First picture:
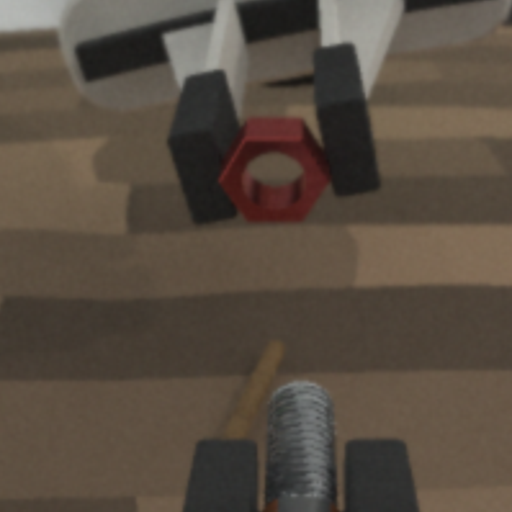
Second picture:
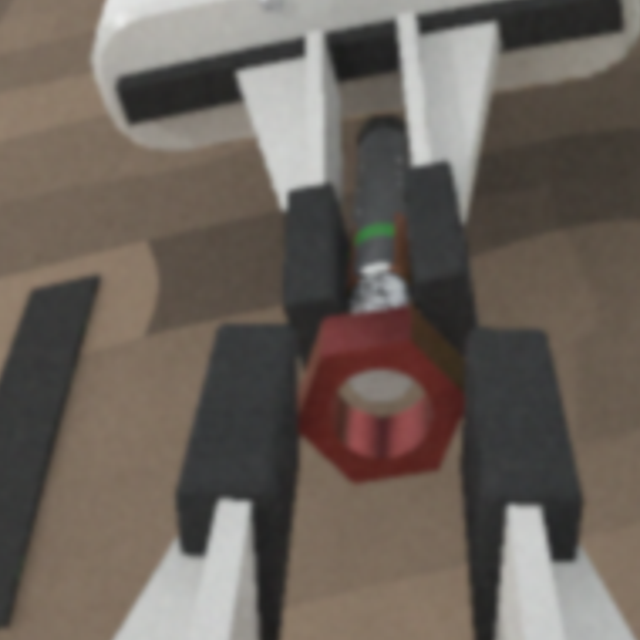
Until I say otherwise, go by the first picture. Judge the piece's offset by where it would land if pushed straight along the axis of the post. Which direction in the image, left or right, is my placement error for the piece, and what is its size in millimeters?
Left, 4.9 mm
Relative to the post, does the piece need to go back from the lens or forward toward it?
Back from the lens, 19.1 mm.
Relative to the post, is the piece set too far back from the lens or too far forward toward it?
Too far forward toward the lens, 19.1 mm.
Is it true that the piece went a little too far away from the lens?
No
